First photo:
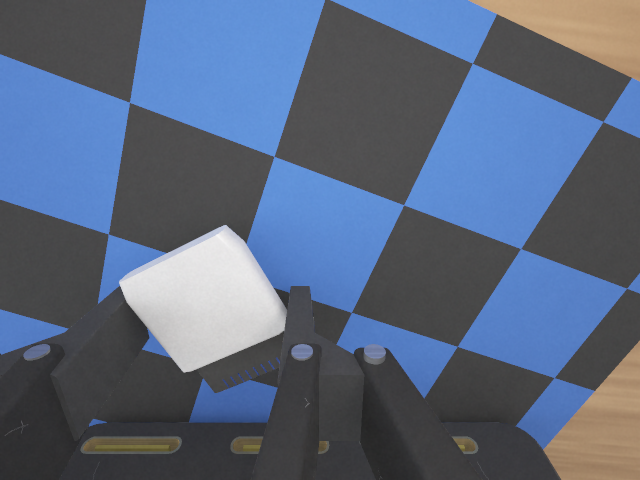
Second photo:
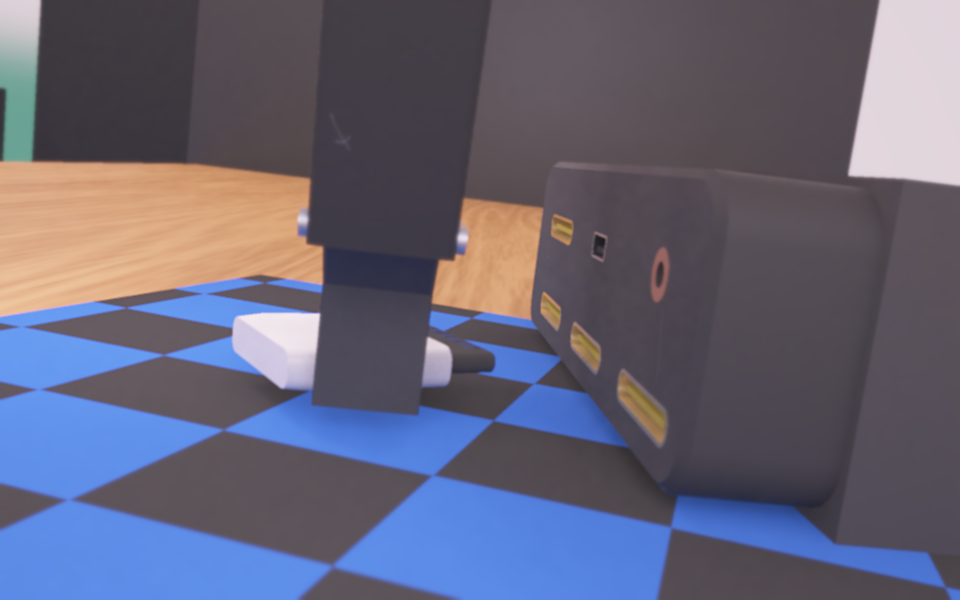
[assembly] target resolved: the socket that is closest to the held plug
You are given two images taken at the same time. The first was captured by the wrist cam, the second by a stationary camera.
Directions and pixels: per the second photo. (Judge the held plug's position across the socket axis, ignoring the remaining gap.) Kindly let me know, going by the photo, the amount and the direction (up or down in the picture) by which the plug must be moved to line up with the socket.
Up, 3 mm
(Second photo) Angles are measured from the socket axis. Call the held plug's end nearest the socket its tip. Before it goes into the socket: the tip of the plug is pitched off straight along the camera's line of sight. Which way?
Away from the lens
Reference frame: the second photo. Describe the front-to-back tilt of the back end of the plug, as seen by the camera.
Leaning toward the camera
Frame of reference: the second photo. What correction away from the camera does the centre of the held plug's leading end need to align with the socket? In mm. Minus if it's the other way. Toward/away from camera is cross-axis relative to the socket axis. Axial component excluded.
6
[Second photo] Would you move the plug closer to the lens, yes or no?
No
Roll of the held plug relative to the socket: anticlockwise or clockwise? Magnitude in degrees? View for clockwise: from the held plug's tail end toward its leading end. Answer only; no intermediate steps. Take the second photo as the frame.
0.0 degrees
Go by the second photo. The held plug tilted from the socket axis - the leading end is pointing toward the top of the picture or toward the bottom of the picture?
Up
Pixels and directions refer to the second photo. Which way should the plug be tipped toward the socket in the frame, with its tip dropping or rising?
dropping
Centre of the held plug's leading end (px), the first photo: (257, 372)
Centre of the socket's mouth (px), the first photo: (279, 444)
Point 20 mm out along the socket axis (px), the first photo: (277, 400)
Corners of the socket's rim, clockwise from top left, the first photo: (235, 438), (326, 438), (326, 451), (232, 451)
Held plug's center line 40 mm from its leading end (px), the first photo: (183, 269)
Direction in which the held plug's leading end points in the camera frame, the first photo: [0.45, 0.83, 0.34]
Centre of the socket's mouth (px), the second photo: (584, 346)
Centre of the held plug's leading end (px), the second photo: (458, 347)
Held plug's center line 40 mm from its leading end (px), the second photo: (283, 349)
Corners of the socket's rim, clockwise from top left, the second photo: (573, 323), (600, 350), (597, 372), (570, 343)
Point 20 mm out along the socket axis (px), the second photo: (498, 337)
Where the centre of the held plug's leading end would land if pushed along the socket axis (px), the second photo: (588, 360)
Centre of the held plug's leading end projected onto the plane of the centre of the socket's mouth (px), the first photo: (263, 439)
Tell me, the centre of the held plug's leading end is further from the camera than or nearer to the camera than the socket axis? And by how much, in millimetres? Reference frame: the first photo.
Further, 3 mm
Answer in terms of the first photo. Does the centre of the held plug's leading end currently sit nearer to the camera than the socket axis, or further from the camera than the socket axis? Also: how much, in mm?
Further, 3 mm
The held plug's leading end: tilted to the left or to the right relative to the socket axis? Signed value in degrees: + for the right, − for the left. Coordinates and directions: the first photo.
25.9
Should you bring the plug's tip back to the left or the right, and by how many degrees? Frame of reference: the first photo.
The left, 25.9°
